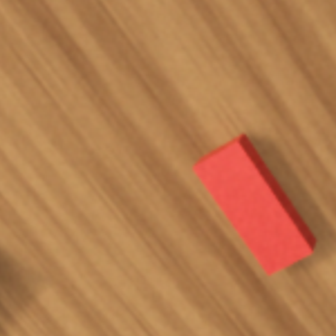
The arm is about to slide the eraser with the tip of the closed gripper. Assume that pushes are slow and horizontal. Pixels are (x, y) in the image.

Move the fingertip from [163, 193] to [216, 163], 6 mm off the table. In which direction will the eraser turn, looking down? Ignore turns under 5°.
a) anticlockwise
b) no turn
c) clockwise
c
